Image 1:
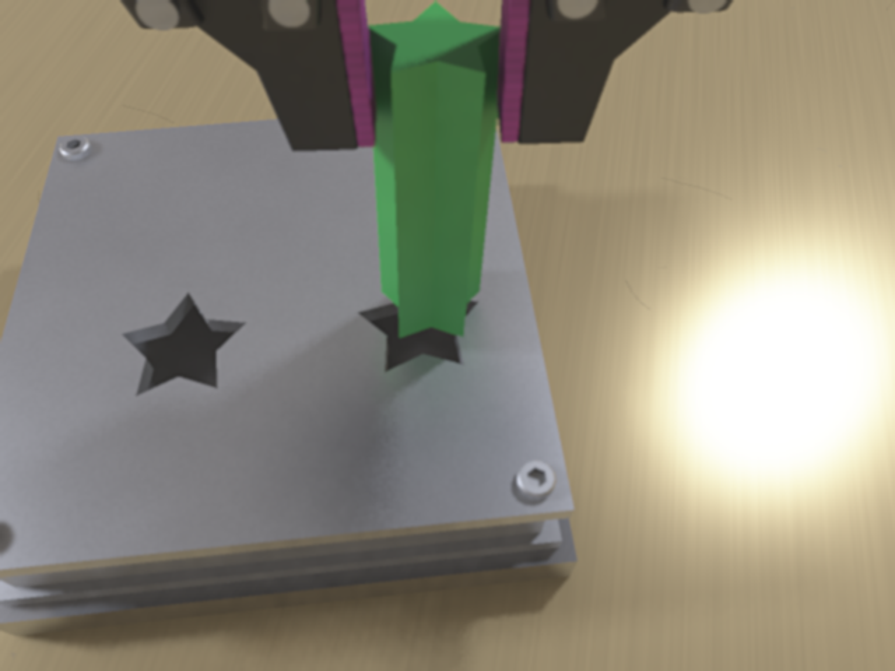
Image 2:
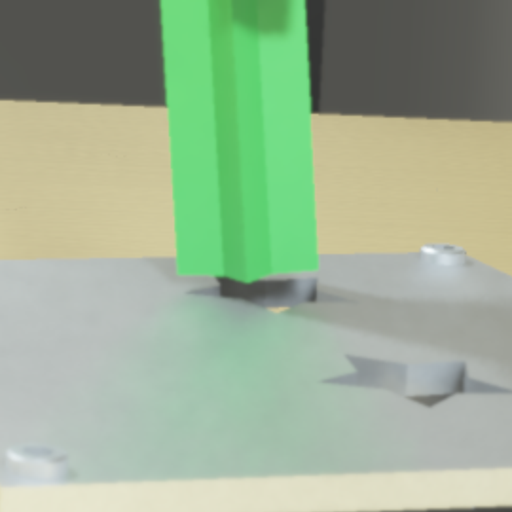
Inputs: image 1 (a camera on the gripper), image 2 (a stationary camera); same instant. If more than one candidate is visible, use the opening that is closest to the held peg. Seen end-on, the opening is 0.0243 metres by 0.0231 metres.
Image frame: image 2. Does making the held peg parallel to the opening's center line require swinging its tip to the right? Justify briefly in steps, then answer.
Tip at (248,268)
30 mm back along its center line: (235,55)
If it were straight, that would be at (258,56)
The difference has a component of 23.0 px to the left
At about 7.31 px/mm, that's 23.0 / 7.31 = 3.1 mm
Its top leans asin(3.1 / 30) = 6° that way, so its tip points to the right
=> no
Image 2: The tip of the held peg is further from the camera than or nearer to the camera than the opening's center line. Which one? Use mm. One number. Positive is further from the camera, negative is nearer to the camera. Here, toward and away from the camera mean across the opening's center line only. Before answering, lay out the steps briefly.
Image 2: tip at (248,268), opening at (269,291)
Image 1: tip at (430,304), opening at (419,323)
Let g be the gap along the axis, d the offset away from image 2's camera, and s the offset to the right in image 2
s ≈ -3.2 mm
In image 2 it looks 3.0 mm out along the axis: 0.98 g + 0.22 d = 3.0
In image 1 it looks 2.4 mm across the axis (right is positive): 0.93 d - 0.37 s = 2.4
Solving: g = 2.8 mm, d = 1.3 mm
=> +1.3
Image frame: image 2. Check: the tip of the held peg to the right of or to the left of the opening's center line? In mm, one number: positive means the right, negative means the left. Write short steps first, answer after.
Tip at (248,268), opening at (269,291)
Gap along the axis ≈ 2.8 mm
Pushed straight in, it lands at (247,287)
Its miss has a component of 22.9 px to the left
Scale that way ≈ 7.27 px/mm
Offset = 22.9 / 7.27 = 3.1 mm
=> -3.1
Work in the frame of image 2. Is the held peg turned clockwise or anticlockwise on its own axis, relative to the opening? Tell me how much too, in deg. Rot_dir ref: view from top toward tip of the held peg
4° clockwise
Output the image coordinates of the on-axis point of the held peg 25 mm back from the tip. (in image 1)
(433,207)
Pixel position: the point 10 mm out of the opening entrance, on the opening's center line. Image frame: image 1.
(417,293)
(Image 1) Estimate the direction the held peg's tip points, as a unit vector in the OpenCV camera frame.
[-0.03, 0.63, 0.78]
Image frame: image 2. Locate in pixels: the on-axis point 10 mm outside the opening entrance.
(273,221)
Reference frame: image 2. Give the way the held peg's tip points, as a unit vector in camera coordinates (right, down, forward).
[0.07, 0.99, 0.09]
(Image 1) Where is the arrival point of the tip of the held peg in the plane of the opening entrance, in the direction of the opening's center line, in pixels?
(431,312)
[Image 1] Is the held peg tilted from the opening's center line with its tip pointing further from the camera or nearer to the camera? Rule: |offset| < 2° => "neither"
nearer
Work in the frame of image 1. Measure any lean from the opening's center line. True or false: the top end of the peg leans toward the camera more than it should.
False
